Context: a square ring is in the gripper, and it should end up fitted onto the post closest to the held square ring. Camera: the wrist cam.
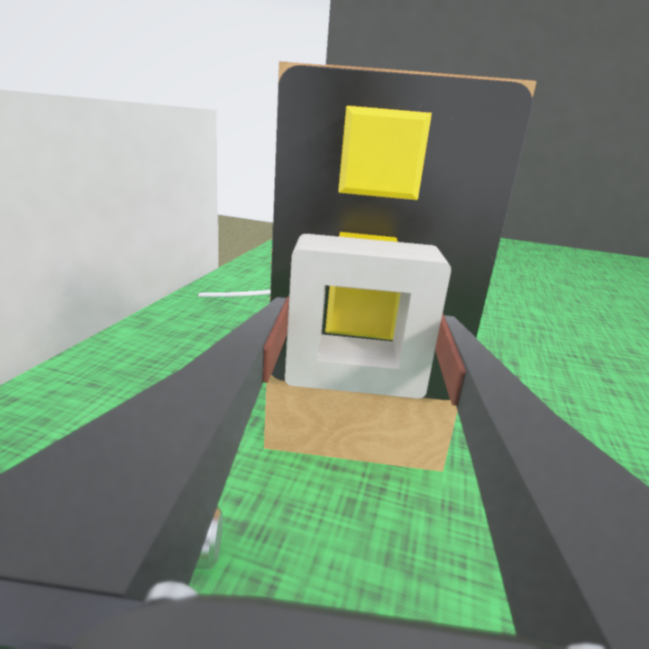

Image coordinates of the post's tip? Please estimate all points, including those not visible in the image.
(364, 306)
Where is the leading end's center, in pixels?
(361, 304)
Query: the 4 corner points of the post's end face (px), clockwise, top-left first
(336, 273), (399, 280), (390, 336), (331, 330)
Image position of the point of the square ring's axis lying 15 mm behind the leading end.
(362, 322)
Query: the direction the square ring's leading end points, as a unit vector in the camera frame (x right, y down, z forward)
[0.06, -0.39, 0.92]
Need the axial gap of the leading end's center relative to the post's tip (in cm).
0.21 cm
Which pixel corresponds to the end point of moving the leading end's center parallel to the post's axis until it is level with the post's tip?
(361, 302)
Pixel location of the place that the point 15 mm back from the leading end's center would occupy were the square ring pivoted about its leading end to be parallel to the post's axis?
(360, 321)
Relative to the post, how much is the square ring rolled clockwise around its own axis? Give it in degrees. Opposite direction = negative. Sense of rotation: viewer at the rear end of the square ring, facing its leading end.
0
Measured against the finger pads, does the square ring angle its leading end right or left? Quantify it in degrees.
left, 2°
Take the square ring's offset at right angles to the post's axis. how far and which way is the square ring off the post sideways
1.1 mm left
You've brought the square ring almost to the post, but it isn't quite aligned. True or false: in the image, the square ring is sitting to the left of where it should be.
True
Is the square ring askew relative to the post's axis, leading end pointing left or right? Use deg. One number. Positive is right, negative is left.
-2
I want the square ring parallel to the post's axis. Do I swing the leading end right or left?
right
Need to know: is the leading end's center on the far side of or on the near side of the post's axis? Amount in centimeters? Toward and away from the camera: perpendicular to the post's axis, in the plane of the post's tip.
near side, 0.13 cm
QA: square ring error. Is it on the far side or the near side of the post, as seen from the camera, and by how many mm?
Near side, 1.3 mm
